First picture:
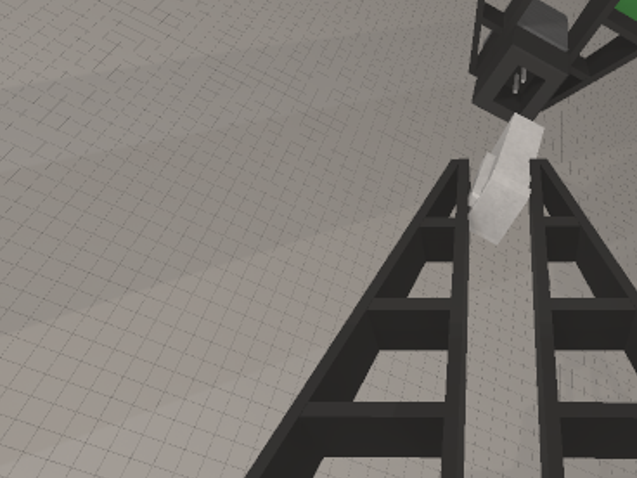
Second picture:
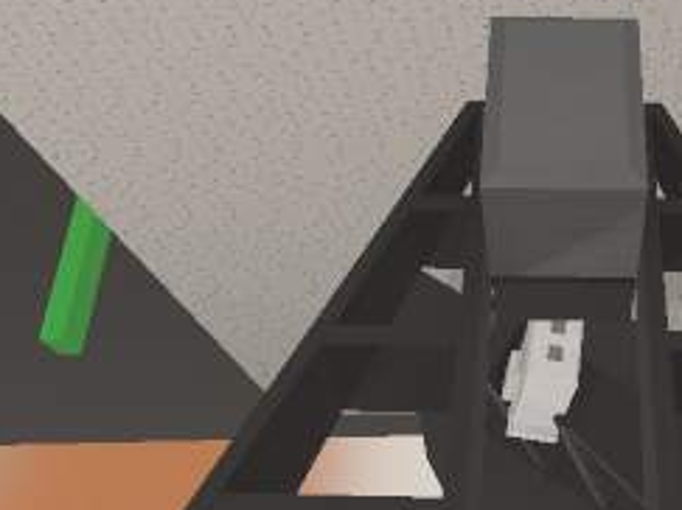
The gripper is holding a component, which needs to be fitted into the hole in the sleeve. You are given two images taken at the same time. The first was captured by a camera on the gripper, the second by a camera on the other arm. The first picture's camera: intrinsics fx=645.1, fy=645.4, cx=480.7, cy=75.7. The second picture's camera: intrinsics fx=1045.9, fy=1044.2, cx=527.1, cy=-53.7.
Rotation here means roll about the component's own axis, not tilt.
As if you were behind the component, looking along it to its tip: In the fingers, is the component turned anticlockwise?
no
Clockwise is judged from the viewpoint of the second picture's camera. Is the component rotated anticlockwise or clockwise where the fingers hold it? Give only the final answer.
anticlockwise
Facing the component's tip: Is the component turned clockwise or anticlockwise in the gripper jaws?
anticlockwise
